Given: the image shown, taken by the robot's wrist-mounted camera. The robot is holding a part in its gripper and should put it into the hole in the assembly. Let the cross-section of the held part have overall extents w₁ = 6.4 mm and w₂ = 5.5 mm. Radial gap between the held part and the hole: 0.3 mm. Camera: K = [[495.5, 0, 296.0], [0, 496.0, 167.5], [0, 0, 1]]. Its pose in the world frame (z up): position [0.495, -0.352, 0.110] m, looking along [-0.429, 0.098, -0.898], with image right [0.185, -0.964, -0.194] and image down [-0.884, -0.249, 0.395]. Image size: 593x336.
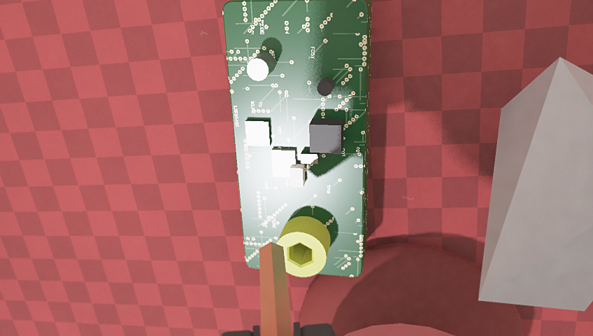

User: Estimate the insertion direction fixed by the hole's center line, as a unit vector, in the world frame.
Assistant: [0.00, 0.00, -1.00]

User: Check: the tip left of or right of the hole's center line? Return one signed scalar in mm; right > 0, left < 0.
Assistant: -6.8

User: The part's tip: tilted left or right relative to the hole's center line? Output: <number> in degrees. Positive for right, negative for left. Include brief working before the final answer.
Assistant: Tip at (271, 252)
20 mm back along its center line: (275, 309)
If it were straight, that would be at (246, 309)
The difference has a component of 26.6 px right
At about 5.21 px/mm, that's 26.6 / 5.21 = 5.1 mm
Its tail end leans asin(5.1 / 20) = 15° that way, so its tip points left
=> -15

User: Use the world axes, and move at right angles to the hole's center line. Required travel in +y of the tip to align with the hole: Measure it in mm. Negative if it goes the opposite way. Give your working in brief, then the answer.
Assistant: Move right ≈ 6.8 mm, along [-0.12, -0.99, 0.00]
Move away from the camera ≈ 9.4 mm, along [-0.99, 0.12, 0.00]
y: 6.8 × -0.99 + 9.4 × 0.12 = -5.6 mm
=> -5.6

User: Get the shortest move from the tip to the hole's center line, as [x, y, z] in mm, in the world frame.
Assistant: [-10.2, -5.5, 0.0]

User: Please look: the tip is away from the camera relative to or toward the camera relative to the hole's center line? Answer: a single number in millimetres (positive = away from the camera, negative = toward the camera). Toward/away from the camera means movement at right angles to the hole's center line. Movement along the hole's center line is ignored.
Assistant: -9.4

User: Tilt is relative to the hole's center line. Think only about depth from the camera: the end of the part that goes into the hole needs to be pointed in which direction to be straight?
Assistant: Toward the camera
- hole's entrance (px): (300, 254)
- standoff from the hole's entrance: 16.6 mm
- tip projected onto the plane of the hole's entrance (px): (286, 217)
